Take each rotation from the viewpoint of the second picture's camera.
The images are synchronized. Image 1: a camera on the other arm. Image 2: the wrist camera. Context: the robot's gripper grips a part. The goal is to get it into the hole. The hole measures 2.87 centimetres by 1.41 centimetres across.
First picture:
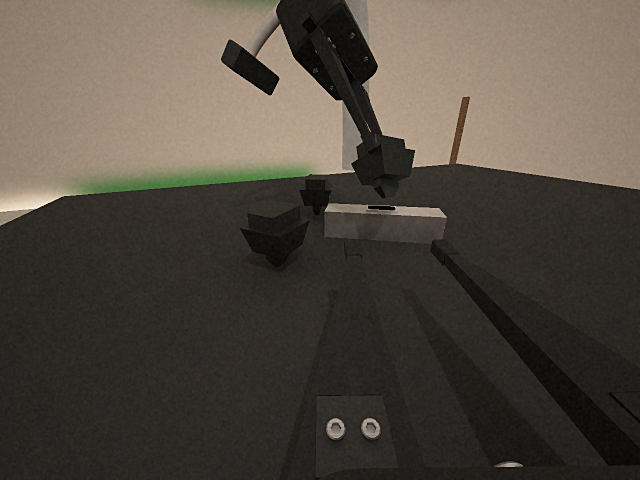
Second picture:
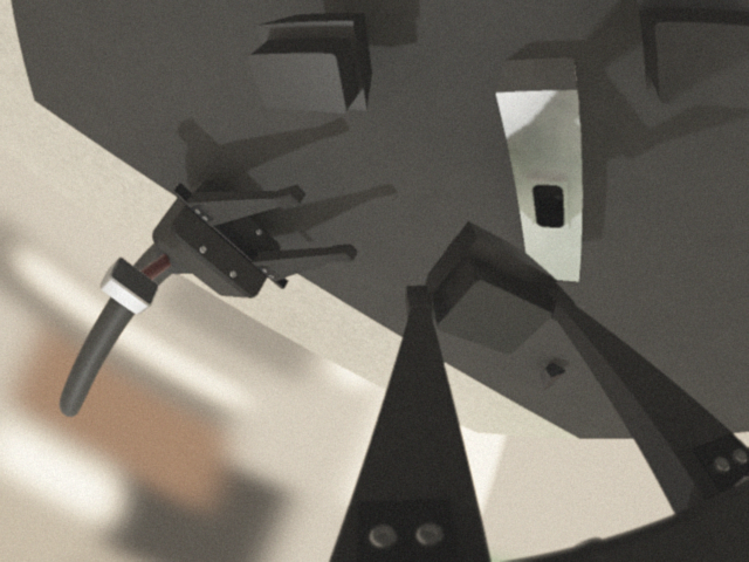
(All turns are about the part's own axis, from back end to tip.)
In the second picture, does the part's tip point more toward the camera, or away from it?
away

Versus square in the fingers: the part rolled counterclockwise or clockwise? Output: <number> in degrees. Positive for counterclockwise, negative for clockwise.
-28
